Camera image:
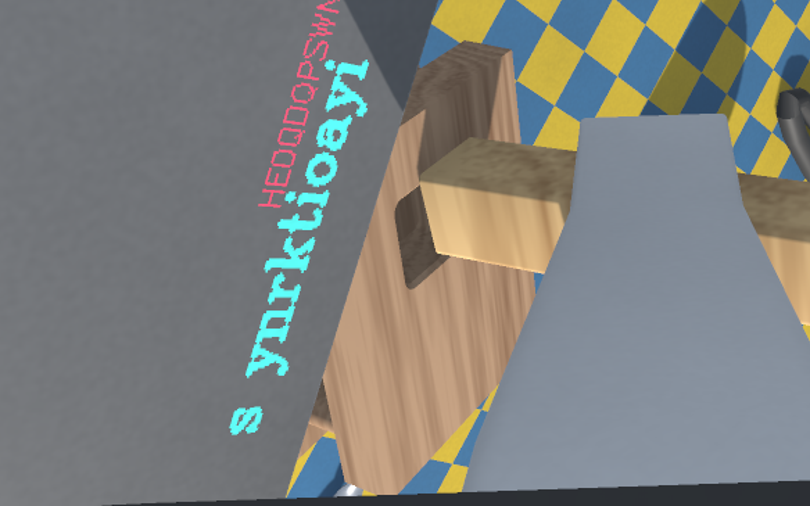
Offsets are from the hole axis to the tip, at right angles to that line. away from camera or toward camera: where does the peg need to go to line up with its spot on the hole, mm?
toward camera, 1 mm
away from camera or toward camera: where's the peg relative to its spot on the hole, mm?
away from camera, 1 mm
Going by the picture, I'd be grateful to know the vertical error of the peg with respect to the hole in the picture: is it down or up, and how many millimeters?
Up, 4 mm
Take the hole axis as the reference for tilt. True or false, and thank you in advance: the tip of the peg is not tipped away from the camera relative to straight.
False
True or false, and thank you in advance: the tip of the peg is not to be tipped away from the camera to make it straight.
True
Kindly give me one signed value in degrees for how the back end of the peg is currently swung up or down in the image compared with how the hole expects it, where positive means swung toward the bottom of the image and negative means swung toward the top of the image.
-4°
